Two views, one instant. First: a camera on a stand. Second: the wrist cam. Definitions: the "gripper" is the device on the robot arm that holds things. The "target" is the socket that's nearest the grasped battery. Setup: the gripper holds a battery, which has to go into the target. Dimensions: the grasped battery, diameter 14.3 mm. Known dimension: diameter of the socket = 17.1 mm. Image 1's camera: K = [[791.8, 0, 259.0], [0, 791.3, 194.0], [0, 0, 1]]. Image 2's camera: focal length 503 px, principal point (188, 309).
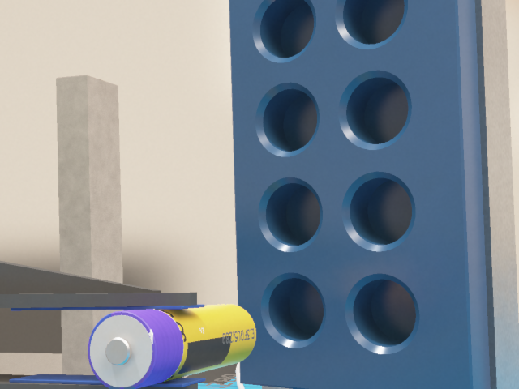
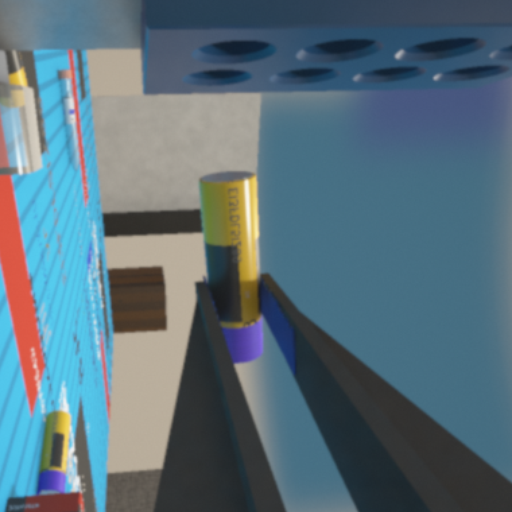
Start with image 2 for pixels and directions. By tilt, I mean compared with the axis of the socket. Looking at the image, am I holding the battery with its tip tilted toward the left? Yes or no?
Yes

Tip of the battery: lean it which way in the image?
Right

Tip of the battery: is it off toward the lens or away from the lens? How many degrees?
Toward the lens, 12°

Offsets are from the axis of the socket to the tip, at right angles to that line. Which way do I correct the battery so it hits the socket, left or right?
right

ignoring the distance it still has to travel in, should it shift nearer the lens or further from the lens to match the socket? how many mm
further from the lens, 2 mm
